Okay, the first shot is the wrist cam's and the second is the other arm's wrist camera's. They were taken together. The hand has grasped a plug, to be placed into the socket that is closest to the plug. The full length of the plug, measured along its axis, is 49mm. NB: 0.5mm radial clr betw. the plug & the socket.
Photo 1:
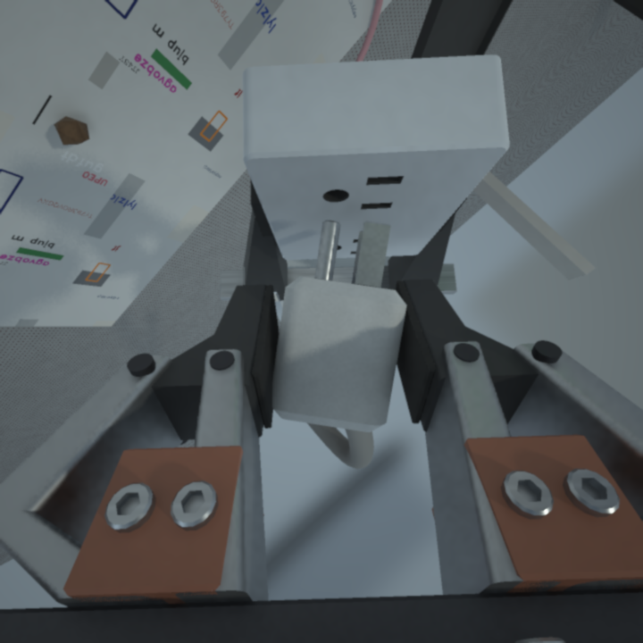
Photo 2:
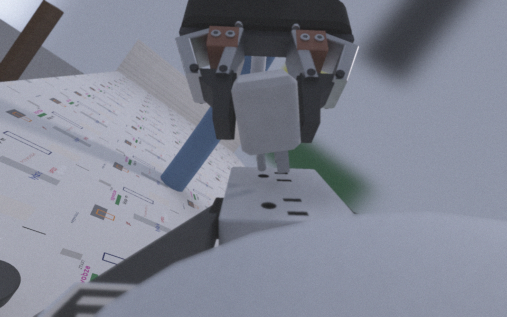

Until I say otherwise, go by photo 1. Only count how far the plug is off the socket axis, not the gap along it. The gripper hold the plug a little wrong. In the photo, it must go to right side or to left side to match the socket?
Right side

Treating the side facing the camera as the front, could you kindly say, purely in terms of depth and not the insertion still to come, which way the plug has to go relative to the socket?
Toward the front

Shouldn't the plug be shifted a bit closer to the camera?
Yes

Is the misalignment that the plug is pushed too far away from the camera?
Yes

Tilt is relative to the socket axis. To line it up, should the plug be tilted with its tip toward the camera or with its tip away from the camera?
Tilt it 10° with its tip away from the camera.

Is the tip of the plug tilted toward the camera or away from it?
toward

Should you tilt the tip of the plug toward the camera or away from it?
away

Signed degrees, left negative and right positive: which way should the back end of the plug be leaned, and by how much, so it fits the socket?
+12°
